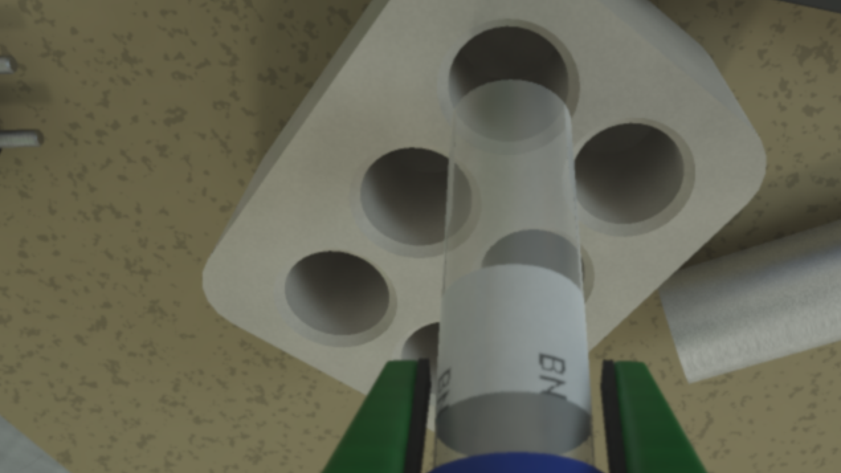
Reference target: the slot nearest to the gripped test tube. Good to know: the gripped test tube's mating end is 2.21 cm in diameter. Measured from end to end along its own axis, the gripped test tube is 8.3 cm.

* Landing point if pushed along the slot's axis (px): [510, 100]
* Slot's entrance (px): [508, 90]
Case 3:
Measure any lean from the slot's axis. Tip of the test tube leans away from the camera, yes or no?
No
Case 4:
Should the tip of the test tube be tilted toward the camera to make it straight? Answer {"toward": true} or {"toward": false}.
{"toward": false}
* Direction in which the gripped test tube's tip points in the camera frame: [-0.01, -0.80, 0.60]
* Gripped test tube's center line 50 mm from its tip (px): [513, 357]
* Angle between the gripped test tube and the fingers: 14 degrees
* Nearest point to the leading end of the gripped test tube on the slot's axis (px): [508, 112]
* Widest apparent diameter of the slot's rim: 122 px
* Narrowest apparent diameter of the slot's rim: 116 px
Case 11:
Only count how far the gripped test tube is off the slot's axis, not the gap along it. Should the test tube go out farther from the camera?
No
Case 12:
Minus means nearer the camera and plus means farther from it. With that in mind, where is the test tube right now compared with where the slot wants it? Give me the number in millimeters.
+2.1 mm
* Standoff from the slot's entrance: 10.8 mm
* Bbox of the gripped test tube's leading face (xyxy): [457, 81, 564, 160]
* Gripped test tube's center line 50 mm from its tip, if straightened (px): [513, 274]
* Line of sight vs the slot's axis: 22 degrees
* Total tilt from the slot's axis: 19 degrees
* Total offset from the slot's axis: 2.1 mm
